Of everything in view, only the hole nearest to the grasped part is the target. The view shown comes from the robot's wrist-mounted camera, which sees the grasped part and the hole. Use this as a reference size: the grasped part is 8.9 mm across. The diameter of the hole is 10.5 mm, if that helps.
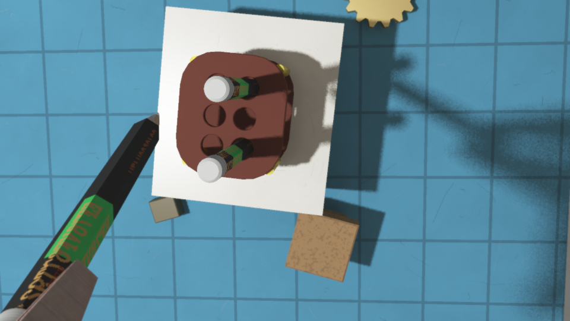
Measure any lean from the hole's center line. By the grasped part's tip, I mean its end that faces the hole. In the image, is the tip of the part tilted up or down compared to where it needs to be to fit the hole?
up

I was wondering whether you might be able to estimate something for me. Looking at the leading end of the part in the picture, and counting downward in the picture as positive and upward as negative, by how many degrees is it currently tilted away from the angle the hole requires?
-18°

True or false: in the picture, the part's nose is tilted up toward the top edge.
True

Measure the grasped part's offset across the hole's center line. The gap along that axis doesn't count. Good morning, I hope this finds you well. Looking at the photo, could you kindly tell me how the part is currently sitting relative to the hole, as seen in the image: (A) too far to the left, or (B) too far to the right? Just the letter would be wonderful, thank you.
A

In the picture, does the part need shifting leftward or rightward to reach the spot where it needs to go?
It needs shifting rightward.

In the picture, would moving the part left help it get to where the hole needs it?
No

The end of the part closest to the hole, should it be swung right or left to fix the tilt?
It should be swung right.

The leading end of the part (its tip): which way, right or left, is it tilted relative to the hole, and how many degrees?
Left, 3°

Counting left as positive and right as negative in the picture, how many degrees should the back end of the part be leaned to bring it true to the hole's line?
3°

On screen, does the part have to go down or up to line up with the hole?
Down

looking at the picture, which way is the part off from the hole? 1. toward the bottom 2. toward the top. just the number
2

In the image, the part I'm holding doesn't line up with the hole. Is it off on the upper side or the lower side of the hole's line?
upper
